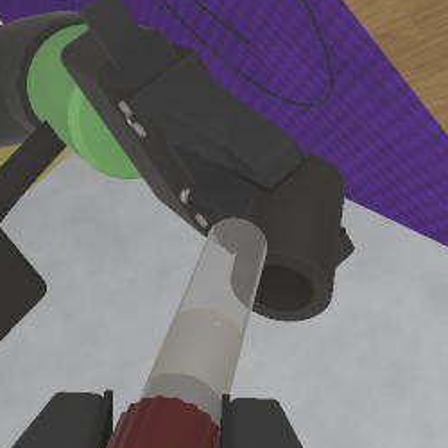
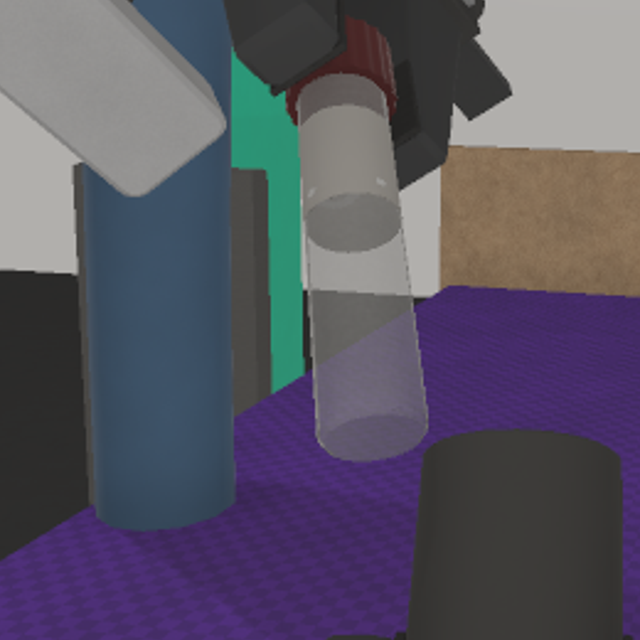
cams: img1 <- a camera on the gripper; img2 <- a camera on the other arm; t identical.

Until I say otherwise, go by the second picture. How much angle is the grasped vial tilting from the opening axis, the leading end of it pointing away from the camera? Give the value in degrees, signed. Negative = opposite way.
-9
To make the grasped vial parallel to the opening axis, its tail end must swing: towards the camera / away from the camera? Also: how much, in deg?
Towards, 9°
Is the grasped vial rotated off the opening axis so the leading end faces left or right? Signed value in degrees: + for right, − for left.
12
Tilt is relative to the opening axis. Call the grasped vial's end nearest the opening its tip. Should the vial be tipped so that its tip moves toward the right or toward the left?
Its tip should move toward the left.
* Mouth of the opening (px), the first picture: (280, 288)
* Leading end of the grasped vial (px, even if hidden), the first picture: (237, 242)
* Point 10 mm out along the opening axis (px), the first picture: (273, 325)
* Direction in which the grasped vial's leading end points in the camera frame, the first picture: [0.17, -0.36, 0.92]
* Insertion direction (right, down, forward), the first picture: [0.19, -0.59, 0.79]
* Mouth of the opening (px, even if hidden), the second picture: (522, 459)
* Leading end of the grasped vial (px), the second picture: (374, 438)
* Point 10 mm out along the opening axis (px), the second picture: (526, 377)
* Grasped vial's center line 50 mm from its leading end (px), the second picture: (344, 125)
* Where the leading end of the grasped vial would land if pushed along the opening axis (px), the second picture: (372, 452)
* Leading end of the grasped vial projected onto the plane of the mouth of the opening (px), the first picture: (239, 236)
